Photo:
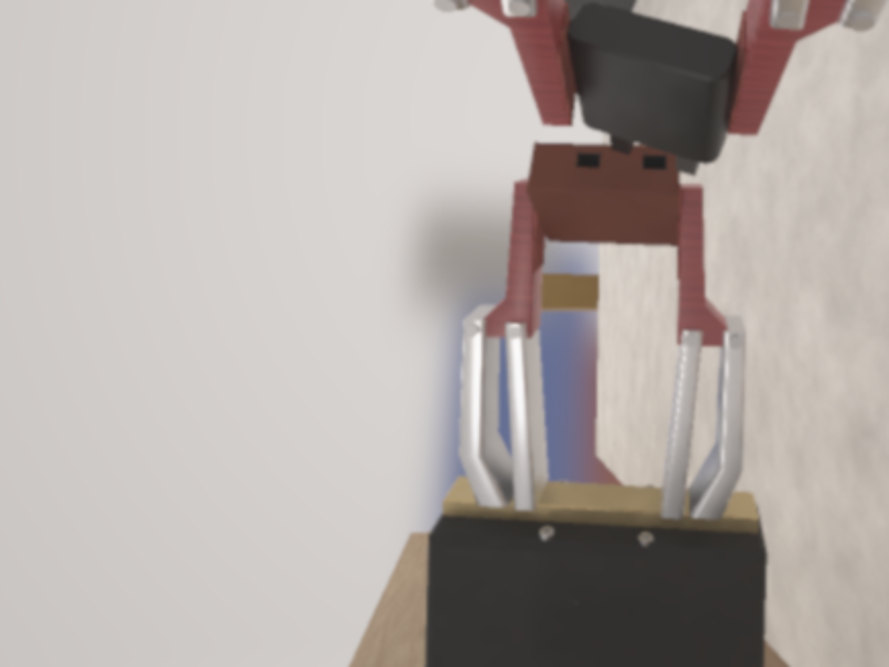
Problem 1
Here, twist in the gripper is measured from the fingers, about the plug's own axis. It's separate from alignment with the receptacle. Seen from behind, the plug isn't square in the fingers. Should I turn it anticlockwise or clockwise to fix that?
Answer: anticlockwise
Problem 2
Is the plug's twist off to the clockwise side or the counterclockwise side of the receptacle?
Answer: clockwise
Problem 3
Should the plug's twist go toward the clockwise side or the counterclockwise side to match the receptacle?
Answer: counterclockwise
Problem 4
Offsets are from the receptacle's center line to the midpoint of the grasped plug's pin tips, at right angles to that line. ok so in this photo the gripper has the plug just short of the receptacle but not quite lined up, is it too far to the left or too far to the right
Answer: too far to the right
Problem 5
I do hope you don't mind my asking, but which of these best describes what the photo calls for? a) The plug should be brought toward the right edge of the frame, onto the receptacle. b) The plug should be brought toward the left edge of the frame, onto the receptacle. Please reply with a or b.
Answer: b
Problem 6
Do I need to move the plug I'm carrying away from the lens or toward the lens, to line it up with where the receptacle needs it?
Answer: I need to move it away from the lens.
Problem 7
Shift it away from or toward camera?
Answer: Away
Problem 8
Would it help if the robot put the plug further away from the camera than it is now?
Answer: Yes
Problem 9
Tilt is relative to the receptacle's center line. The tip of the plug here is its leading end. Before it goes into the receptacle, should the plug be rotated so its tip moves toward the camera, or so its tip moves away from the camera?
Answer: It should be rotated so its tip moves away from the camera.
